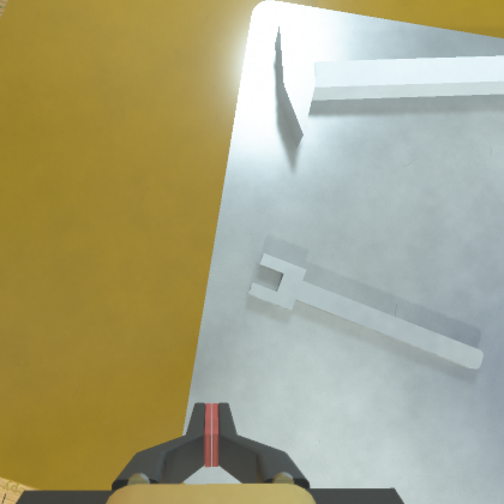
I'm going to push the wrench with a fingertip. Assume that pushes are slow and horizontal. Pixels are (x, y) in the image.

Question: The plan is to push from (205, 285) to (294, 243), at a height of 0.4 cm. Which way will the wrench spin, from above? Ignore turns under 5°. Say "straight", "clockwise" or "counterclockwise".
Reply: clockwise
